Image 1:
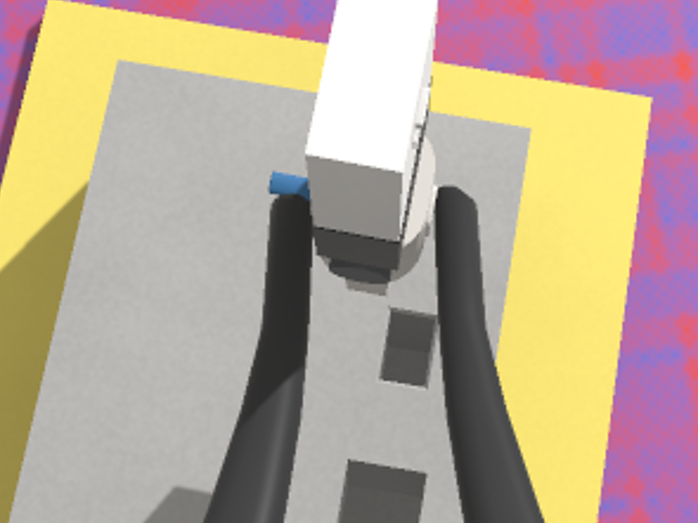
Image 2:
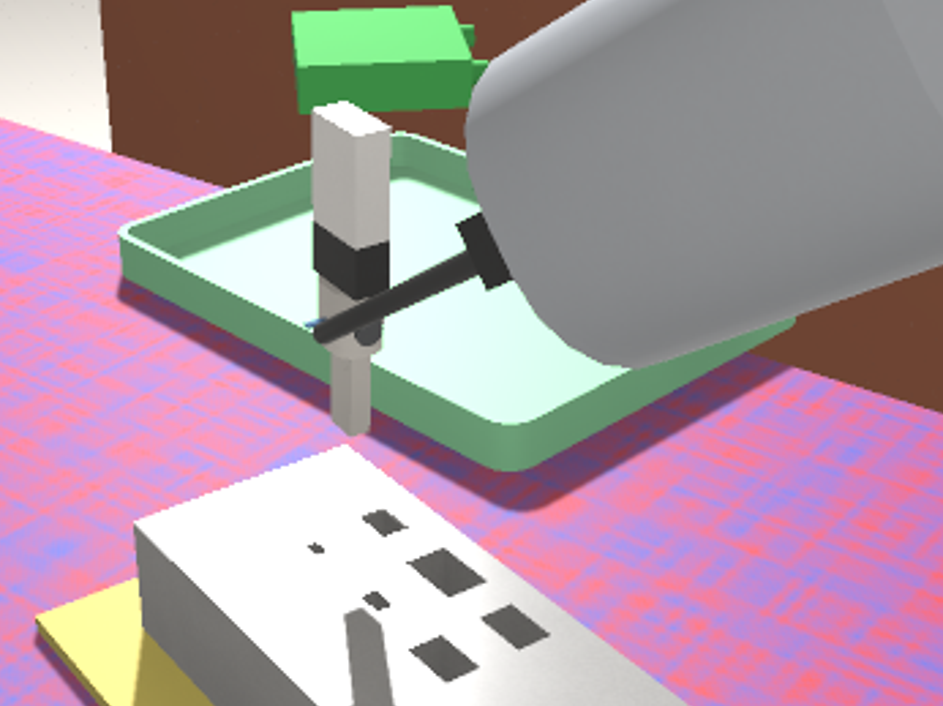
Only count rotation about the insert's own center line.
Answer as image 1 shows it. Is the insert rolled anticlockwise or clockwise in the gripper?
clockwise
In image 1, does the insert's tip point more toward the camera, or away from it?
away
